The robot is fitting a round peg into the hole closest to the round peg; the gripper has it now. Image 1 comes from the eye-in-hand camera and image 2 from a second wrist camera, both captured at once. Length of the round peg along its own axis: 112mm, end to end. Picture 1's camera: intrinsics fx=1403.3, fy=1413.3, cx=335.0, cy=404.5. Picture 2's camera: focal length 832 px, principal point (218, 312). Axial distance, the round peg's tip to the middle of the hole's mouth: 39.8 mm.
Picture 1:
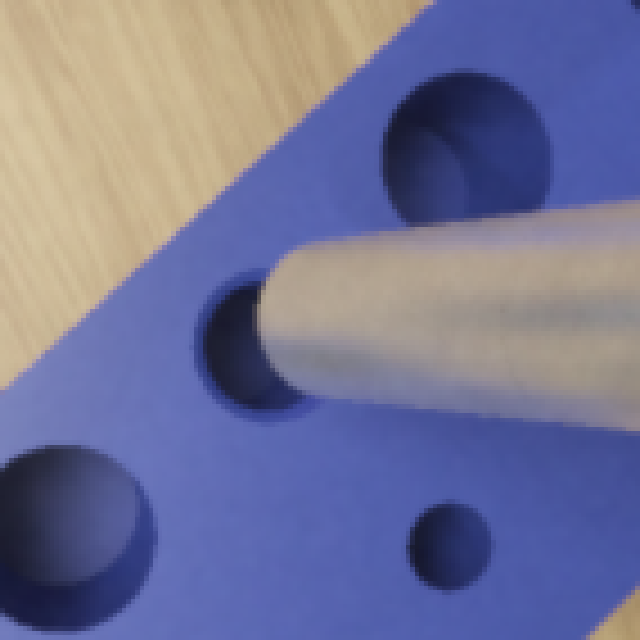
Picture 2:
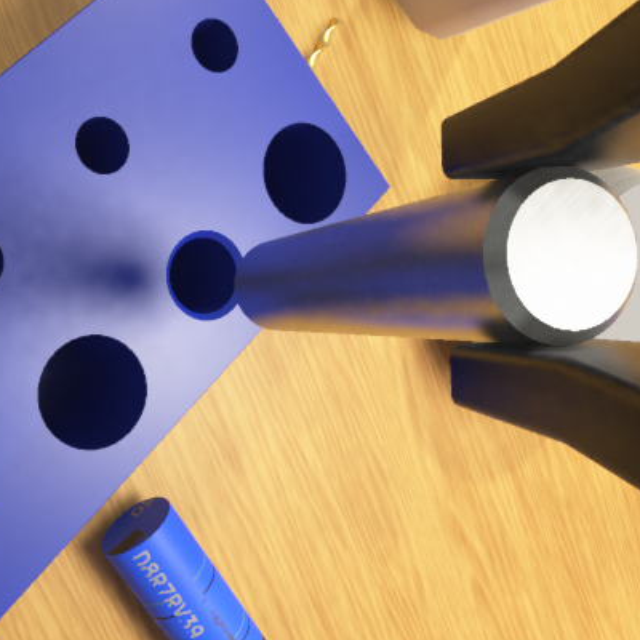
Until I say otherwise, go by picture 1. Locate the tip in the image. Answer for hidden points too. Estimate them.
(325, 318)

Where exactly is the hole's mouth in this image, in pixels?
(269, 345)

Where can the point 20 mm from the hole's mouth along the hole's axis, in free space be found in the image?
(289, 344)

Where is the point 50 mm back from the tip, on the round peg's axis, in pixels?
(512, 316)

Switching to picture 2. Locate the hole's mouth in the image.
(207, 275)

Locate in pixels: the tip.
(274, 285)

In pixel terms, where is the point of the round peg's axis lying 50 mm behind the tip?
(358, 276)

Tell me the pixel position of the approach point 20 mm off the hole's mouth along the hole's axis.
(241, 273)

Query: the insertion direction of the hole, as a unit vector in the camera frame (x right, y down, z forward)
[-0.49, -0.01, 0.87]

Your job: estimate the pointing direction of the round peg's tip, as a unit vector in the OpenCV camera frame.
[-0.26, 0.00, 0.97]

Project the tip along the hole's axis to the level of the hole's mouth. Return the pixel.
(201, 287)

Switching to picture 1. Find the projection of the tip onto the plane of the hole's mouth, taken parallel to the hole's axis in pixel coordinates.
(280, 325)

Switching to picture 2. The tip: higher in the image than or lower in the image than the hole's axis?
lower

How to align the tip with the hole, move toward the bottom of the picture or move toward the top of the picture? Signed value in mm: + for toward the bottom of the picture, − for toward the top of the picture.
-3.5

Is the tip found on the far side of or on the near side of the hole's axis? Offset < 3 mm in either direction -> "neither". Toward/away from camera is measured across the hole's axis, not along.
neither

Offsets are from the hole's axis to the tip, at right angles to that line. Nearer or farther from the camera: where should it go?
farther

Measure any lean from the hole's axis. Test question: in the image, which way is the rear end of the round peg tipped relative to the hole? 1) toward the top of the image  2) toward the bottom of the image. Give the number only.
1

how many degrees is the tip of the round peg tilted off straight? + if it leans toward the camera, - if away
-14°

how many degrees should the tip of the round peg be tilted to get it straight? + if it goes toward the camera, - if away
+14°

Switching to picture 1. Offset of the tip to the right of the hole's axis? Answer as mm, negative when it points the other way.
1.9

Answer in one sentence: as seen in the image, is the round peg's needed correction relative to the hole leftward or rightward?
Its needed correction is leftward.
